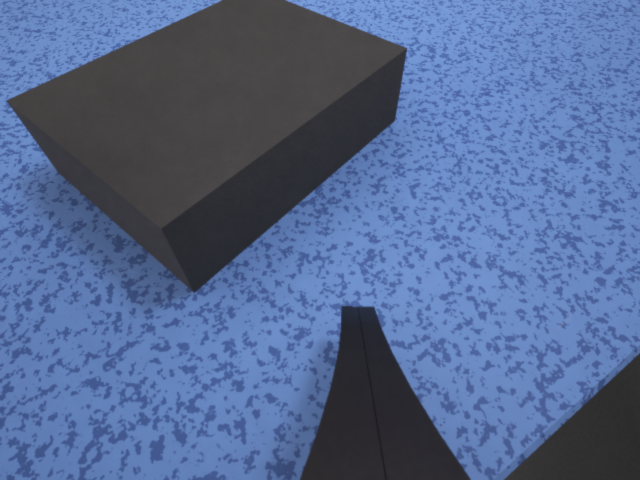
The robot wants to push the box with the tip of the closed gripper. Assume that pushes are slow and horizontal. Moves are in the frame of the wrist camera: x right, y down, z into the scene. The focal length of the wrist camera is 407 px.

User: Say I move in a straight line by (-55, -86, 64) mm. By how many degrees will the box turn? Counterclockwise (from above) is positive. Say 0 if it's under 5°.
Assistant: 0
